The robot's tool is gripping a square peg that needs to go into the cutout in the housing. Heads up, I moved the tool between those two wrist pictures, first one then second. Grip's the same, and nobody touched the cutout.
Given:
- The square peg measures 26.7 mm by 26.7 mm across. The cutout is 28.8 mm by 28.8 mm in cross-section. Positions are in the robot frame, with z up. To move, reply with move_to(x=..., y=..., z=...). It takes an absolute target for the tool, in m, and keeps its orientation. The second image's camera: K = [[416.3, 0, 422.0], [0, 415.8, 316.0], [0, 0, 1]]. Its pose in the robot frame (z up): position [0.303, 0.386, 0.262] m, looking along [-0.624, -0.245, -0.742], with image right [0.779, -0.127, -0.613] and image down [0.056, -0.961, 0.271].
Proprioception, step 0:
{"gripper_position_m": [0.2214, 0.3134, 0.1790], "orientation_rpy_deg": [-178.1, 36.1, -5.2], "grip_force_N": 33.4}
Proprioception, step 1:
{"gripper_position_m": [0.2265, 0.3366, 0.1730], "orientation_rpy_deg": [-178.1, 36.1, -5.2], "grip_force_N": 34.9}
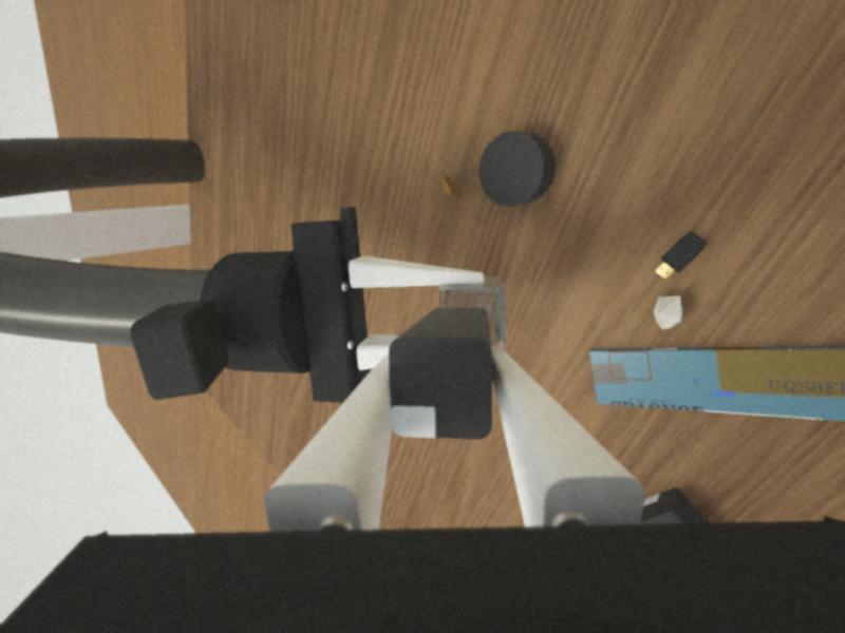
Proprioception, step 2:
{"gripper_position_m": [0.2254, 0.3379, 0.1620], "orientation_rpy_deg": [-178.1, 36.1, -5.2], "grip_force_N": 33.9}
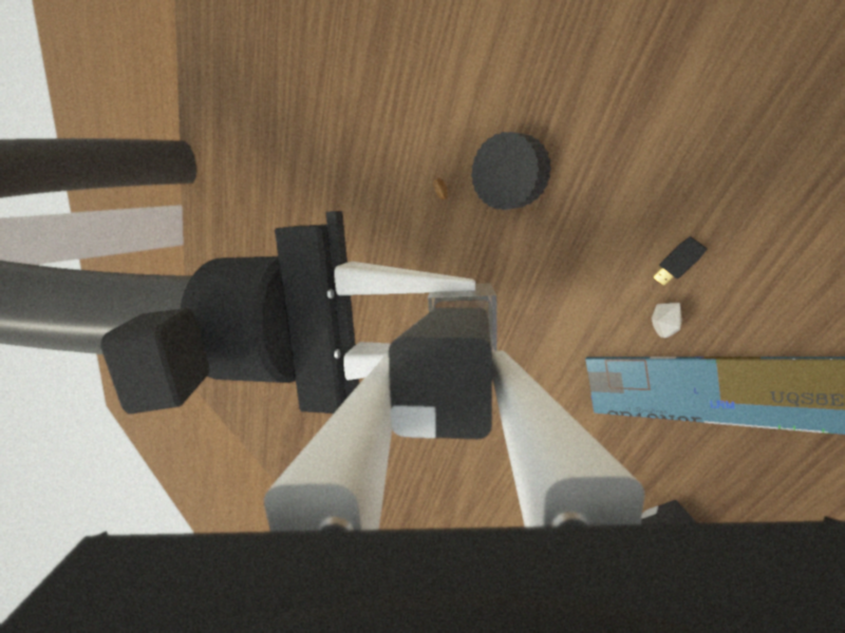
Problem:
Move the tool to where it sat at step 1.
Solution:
move_to(x=0.2265, y=0.3366, z=0.1730)
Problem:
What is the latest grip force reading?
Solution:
33.9 N
